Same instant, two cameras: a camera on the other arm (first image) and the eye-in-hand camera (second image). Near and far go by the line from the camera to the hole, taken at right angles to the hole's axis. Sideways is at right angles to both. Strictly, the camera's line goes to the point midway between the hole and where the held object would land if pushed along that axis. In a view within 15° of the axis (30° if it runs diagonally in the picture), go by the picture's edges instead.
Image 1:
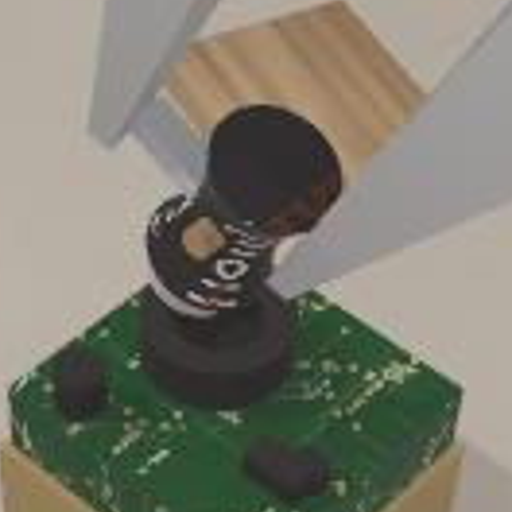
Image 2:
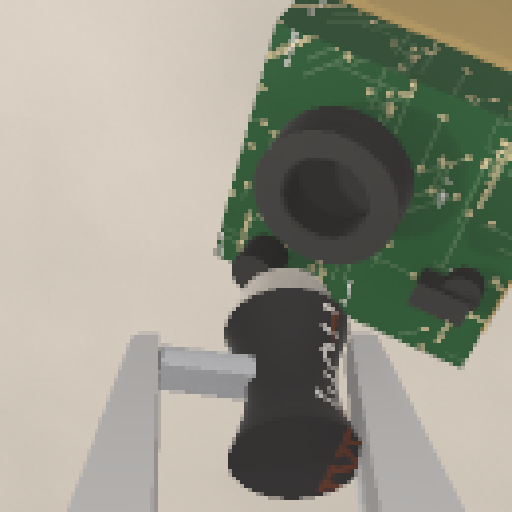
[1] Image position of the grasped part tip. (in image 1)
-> (192, 272)
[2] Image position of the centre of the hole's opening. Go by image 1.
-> (219, 313)
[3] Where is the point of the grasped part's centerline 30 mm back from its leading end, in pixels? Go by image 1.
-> (274, 170)
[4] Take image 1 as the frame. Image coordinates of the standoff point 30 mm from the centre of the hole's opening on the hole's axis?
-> (227, 160)
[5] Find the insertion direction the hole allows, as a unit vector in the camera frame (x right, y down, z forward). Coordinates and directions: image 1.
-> [-0.04, 0.69, 0.72]
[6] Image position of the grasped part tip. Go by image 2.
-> (283, 299)
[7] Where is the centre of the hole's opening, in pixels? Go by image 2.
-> (324, 200)
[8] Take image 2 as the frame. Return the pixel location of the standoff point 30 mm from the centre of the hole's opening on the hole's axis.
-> (249, 312)
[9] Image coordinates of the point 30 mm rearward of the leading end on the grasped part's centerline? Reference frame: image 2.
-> (296, 457)
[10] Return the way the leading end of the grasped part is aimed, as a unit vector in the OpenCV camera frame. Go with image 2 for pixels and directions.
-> [0.00, -0.75, 0.66]
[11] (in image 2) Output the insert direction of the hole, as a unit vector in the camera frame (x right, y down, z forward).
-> [0.42, -0.63, 0.65]
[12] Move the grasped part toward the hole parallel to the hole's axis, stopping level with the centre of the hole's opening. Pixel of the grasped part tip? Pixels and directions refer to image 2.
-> (319, 244)
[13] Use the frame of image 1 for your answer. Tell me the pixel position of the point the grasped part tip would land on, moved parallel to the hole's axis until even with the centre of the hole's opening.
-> (189, 348)
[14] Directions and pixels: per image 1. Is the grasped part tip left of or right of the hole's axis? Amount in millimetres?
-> left, 4.1 mm
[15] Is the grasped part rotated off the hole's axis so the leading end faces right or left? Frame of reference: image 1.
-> left
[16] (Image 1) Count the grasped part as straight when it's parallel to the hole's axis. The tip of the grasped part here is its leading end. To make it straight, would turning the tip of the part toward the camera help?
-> Yes
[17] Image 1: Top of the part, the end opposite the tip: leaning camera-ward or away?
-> Camera-ward
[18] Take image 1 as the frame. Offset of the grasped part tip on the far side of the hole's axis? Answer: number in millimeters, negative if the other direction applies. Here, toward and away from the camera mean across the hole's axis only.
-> -7.2
